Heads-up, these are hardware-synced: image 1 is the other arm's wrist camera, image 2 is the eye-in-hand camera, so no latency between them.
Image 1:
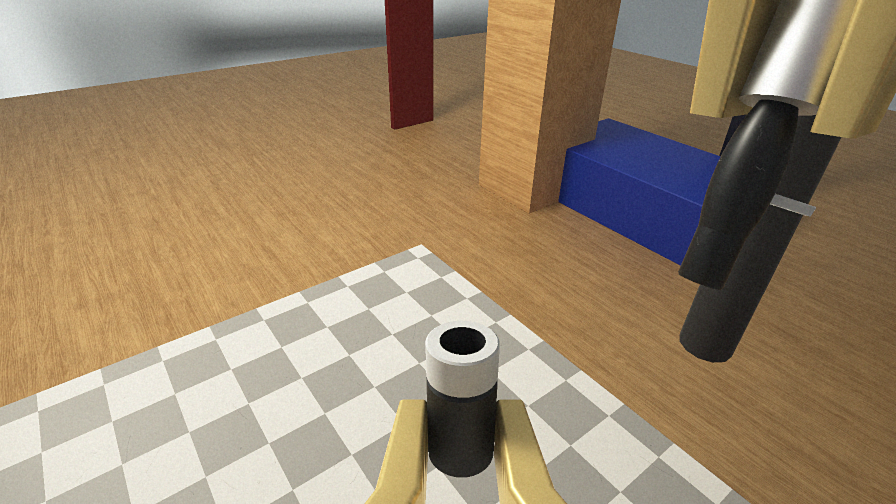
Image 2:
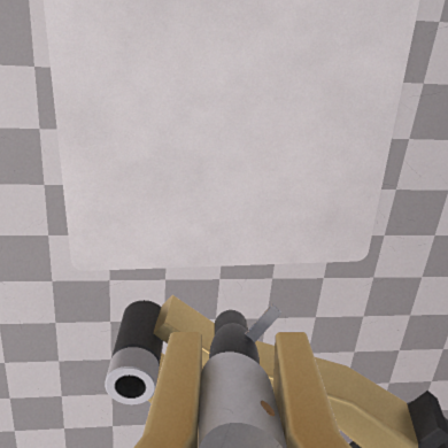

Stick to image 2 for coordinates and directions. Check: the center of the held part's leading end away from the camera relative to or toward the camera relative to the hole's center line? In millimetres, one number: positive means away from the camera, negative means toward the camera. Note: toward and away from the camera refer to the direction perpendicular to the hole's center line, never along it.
-36.8

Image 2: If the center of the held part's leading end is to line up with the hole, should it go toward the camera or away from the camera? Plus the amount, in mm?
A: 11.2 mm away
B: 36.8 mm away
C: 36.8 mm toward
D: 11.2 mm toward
B

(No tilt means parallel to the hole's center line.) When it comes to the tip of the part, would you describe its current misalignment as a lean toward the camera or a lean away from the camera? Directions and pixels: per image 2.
Away

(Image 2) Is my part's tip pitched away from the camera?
Yes.
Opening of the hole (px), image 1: [462, 340]
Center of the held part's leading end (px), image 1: [699, 281]
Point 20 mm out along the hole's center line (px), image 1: [464, 249]
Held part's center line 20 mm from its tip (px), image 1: [745, 178]
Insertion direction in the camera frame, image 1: [0.00, 0.90, 0.44]
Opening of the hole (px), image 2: [130, 386]
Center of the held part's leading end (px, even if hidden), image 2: [230, 325]
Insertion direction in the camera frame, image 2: [-0.01, -0.41, 0.91]
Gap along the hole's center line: 13.1 mm
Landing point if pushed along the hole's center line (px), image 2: [230, 292]
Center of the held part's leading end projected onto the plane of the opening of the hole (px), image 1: [684, 339]

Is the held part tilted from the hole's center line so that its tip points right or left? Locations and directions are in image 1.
Left

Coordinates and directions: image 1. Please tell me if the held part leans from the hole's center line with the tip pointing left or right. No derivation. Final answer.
Left

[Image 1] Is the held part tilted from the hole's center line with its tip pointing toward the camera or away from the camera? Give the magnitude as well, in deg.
17 deg toward

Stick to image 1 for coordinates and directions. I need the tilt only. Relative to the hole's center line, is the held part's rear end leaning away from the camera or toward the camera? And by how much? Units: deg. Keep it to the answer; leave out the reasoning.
17 deg away
